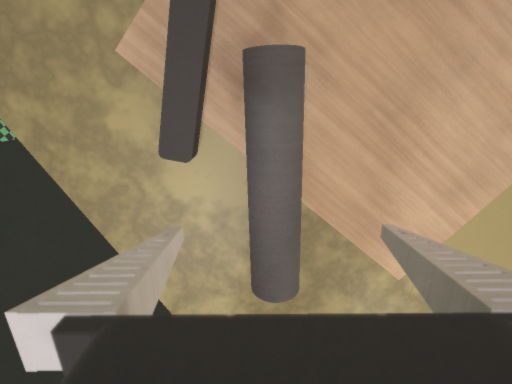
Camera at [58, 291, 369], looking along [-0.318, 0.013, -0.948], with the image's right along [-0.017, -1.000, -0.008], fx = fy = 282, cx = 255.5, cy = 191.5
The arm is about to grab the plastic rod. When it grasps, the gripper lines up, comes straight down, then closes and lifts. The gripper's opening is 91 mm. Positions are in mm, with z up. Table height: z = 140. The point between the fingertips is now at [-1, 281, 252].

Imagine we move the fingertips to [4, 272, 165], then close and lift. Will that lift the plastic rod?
Yes

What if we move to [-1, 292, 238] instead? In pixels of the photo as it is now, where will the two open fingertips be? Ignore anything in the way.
[167, 220] and [346, 218]

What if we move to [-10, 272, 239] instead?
[208, 237] and [386, 235]
